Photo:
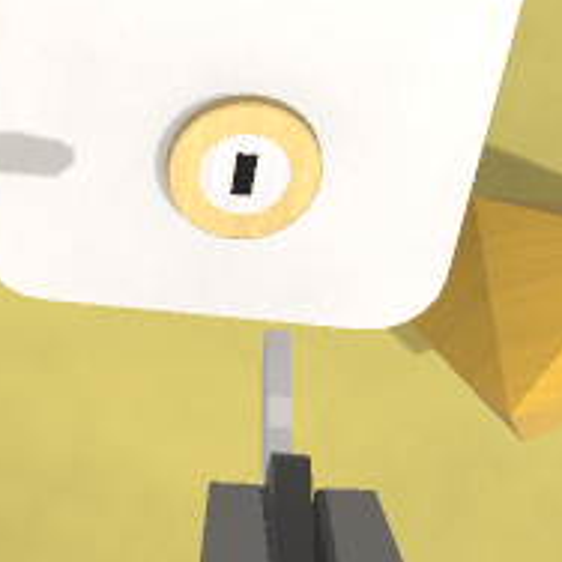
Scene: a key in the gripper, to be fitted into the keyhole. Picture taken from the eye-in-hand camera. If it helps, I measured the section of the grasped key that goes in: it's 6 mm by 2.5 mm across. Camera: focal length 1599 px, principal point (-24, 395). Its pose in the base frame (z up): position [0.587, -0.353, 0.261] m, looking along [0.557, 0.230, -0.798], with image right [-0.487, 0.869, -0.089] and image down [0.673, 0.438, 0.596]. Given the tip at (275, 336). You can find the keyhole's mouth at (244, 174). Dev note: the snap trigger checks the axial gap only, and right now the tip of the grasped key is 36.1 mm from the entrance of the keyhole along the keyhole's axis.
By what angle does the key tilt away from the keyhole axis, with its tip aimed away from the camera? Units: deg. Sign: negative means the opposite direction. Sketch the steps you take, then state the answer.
If it were straight, the key would be seen about 35° from end-on
It's seen about 34° from end-on
Its rear end leans 35 - 34 = 1° toward the camera, so its tip points away from the camera
So: 1
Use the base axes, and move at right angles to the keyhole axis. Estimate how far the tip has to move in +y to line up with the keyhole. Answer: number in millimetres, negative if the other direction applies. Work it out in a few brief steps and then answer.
Move right ≈ -1.9 mm, along [-0.64, 0.77, 0.00]
Move away from the camera ≈ -1.5 mm, along [0.77, 0.64, 0.00]
y: -1.9 × 0.77 + -1.5 × 0.64 = -2.4 mm
So: -2.4
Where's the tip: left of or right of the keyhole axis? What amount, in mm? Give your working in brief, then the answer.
Tip at (275, 336), keyhole at (244, 174)
Gap along the axis ≈ 36.1 mm
Pushed straight in, it lands at (259, 183)
Its miss has a component of 14.4 px right
Scale that way ≈ 7.64 px/mm
Offset = 14.4 / 7.64 = 1.9 mm
So: right, 1.9 mm
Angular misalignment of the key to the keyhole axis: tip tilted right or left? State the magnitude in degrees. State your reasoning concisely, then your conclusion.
Tip at (275, 336)
30 mm back along its center line: (278, 503)
If it were straight, that would be at (293, 505)
The difference has a component of 14.8 px left
At about 10.13 px/mm, that's 14.8 / 10.13 = 1.5 mm
Its rear end leans asin(1.5 / 30) = 3° that way, so its tip points right
So: right, 3 degrees
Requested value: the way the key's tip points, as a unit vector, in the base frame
[-0.02, 0.04, -1.00]
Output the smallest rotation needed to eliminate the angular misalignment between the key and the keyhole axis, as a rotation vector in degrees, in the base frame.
[-3, -1, 0]
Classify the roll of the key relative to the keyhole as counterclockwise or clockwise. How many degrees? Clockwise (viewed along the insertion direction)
counterclockwise, 3 degrees
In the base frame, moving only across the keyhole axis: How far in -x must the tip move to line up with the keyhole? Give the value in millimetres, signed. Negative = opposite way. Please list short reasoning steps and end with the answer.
Move right ≈ -1.9 mm, along [-0.64, 0.77, 0.00]
Move away from the camera ≈ -1.5 mm, along [0.77, 0.64, 0.00]
x: -1.9 × -0.64 + -1.5 × 0.77 = 0.1 mm
So: -0.1
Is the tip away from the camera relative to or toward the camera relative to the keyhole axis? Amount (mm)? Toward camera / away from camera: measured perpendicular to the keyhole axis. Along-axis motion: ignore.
away, 1.5 mm
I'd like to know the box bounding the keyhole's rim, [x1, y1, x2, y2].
[230, 152, 258, 196]
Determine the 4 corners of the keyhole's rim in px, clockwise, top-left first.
(237, 152), (258, 154), (251, 196), (230, 194)
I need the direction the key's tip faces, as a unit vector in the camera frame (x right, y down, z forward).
[0.14, -0.59, 0.80]
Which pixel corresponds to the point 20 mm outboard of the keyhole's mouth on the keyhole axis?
(251, 253)
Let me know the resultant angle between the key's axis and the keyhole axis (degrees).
3 degrees
